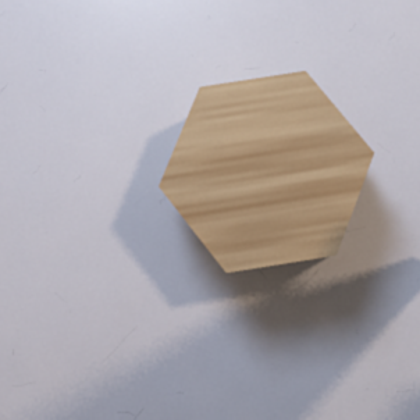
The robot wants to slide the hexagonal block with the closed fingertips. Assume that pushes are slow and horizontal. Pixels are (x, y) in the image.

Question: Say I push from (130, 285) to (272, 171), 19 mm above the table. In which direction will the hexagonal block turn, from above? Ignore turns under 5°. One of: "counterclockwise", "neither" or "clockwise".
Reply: neither

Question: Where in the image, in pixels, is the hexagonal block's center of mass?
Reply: (268, 175)

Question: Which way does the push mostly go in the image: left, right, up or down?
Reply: right
